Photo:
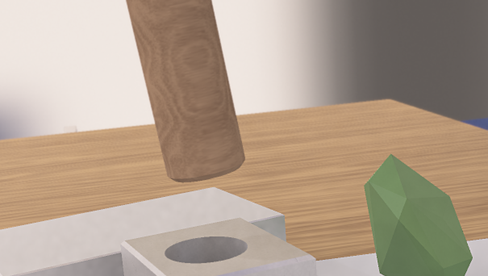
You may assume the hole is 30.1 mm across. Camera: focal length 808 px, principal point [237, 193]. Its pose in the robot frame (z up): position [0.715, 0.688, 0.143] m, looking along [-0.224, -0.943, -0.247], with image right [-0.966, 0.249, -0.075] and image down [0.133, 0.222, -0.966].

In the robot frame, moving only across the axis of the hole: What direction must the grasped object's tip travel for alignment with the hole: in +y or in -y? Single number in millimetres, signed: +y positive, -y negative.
2.4
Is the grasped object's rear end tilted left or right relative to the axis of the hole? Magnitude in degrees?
8° left
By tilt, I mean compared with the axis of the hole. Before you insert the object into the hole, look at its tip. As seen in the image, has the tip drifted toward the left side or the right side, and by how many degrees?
The right side, 8 degrees
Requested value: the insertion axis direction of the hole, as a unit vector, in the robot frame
[0.00, 0.00, -1.00]
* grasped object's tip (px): [207, 172]
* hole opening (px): [206, 249]
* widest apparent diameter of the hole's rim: 83 px
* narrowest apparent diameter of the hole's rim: 26 px
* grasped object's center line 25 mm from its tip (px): [192, 103]
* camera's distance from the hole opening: 29.2 cm
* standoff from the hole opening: 27.5 mm
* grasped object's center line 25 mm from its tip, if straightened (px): [201, 102]
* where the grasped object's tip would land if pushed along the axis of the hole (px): [213, 245]
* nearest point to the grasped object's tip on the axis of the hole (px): [199, 174]
